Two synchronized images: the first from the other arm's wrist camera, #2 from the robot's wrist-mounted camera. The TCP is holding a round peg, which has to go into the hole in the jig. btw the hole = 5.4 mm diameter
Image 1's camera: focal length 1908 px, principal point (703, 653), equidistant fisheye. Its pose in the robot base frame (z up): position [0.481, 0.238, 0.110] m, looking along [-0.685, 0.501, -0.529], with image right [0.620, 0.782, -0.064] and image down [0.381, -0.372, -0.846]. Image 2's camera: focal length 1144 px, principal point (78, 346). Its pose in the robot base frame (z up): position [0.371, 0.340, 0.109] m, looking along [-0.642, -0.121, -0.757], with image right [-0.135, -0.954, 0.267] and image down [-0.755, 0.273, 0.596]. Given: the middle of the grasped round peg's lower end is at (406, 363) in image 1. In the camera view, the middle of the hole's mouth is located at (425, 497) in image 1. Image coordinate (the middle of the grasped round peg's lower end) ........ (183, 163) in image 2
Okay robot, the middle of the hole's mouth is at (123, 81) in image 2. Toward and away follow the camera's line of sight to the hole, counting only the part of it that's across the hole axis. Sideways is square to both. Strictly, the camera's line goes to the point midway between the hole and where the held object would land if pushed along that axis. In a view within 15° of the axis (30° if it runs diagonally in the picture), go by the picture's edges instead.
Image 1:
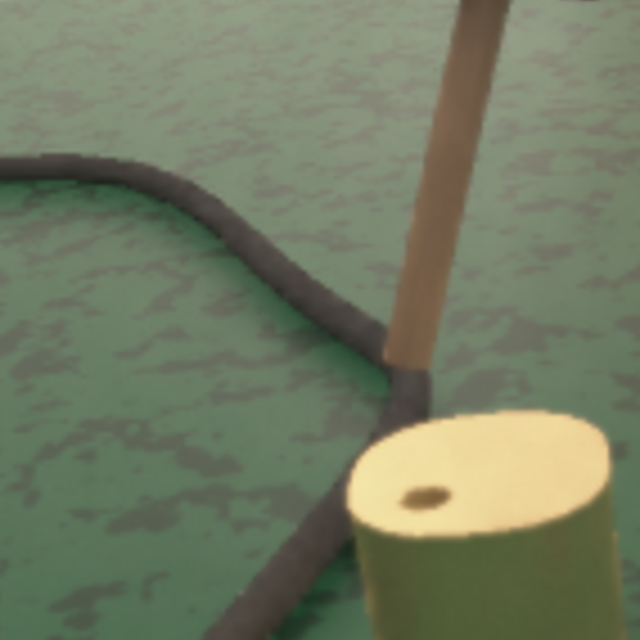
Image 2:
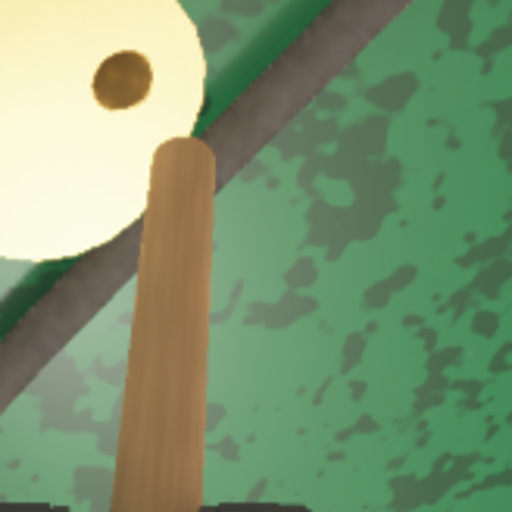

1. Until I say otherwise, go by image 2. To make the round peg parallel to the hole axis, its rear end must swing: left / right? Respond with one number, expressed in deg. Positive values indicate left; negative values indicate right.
-20
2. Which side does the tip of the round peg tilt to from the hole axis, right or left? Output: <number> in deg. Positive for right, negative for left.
20
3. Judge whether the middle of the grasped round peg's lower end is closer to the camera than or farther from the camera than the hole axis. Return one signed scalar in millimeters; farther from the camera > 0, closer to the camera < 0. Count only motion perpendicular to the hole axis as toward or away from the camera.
0
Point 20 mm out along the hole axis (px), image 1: (399, 316)
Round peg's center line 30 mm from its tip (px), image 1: (470, 64)
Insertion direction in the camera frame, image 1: [0.06, 0.85, 0.53]
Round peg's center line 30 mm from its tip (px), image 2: (160, 456)
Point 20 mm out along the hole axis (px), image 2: (206, 199)
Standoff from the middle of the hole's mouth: 15 mm
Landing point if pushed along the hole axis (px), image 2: (123, 79)
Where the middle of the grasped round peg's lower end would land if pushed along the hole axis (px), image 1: (426, 498)
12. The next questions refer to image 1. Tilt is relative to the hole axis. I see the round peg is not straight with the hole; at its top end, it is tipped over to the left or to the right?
It is tipped to the right.
